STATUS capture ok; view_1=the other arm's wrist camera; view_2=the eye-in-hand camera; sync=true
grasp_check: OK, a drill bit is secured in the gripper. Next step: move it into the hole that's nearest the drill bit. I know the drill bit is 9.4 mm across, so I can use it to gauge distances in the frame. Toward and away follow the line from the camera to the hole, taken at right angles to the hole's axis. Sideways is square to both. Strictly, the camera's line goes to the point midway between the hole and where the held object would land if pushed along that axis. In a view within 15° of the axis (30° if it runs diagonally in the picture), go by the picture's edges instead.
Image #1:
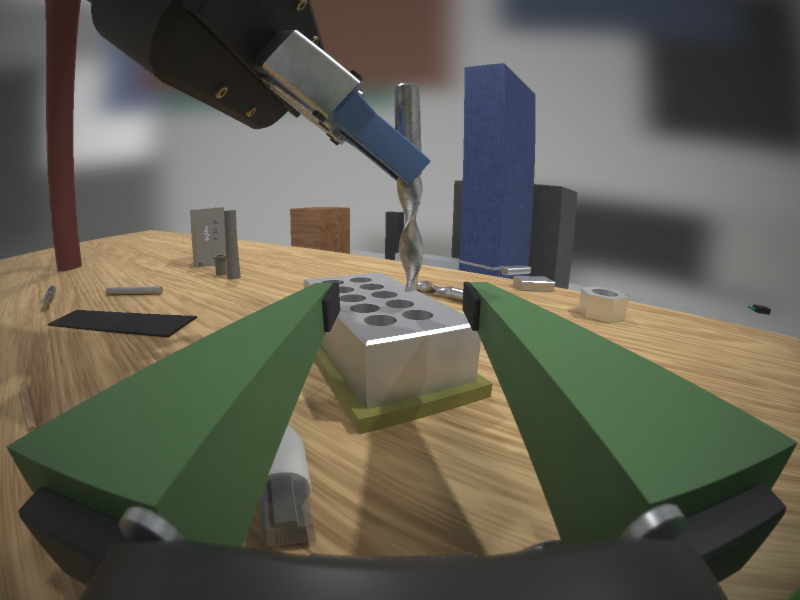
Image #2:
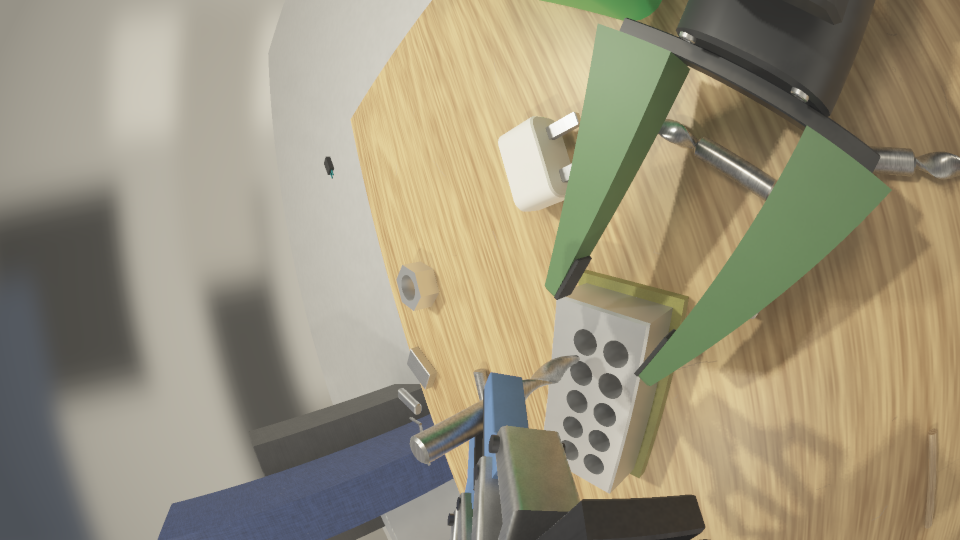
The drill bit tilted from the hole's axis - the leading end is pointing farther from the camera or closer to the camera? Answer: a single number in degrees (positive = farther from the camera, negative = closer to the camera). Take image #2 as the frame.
1
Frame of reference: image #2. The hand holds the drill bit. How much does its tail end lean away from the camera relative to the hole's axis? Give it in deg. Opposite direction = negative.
-1
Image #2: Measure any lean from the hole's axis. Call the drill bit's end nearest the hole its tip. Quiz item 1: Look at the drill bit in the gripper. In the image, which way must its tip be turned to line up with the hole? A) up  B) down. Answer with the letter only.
B
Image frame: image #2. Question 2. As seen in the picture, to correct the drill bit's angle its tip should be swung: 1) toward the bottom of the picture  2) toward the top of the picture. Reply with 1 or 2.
1
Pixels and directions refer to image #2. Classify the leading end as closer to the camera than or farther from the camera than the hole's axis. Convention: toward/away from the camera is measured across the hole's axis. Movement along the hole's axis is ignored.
Farther
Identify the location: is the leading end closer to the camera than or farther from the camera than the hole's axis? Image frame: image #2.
Farther
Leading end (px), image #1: (412, 288)
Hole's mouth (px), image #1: (417, 314)
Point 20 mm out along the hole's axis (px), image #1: (419, 262)
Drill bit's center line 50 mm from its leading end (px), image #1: (408, 156)
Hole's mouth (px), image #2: (585, 342)
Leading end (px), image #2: (571, 360)
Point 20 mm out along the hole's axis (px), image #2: (556, 358)
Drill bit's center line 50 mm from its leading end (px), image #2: (484, 414)
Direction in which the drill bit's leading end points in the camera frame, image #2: [0.71, -0.18, 0.68]
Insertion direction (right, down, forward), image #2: [0.74, -0.16, 0.65]
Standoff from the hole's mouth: 9 mm
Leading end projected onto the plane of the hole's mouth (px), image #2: (583, 353)
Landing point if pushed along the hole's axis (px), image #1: (411, 310)
